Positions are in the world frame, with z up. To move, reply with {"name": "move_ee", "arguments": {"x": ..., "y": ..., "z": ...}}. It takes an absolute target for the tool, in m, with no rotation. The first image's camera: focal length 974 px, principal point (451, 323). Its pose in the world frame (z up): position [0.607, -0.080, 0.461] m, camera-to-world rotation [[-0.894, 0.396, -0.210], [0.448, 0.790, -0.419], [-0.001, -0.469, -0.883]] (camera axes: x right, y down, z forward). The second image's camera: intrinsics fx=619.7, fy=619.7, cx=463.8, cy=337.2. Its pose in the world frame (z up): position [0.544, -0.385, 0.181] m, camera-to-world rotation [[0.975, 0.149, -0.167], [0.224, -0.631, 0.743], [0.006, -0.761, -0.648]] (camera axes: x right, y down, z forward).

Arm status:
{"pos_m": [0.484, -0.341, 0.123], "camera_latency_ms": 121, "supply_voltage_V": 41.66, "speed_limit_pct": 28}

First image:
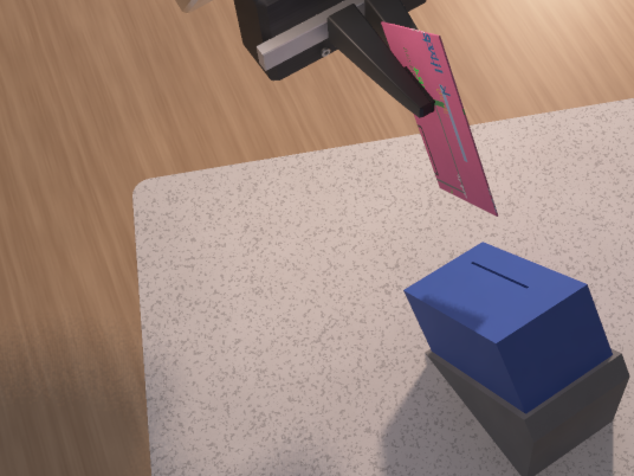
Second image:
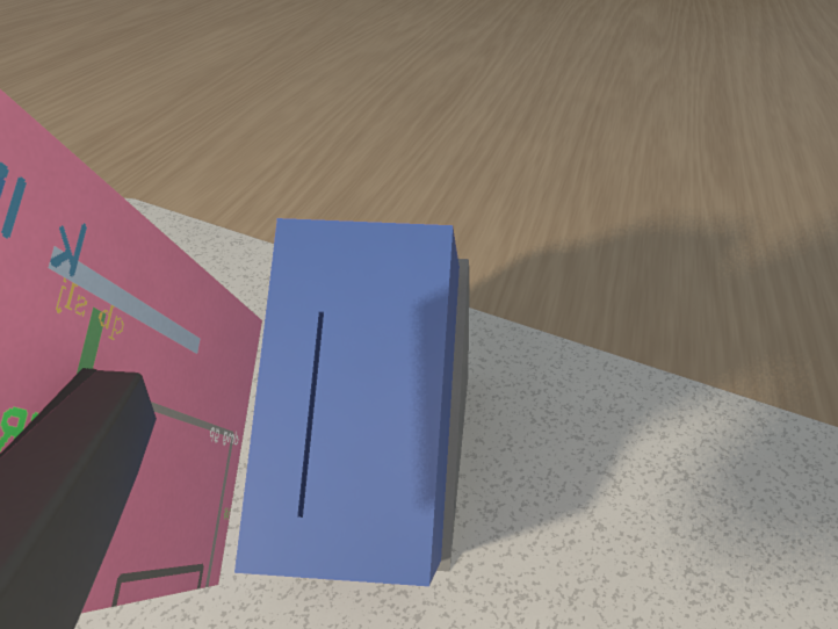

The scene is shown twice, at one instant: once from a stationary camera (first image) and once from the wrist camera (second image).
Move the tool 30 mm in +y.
{"name": "move_ee", "arguments": {"x": 0.484, "y": -0.311, "z": 0.123}}
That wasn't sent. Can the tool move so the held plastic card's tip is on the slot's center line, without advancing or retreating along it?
{"name": "move_ee", "arguments": {"x": 0.486, "y": -0.333, "z": 0.129}}
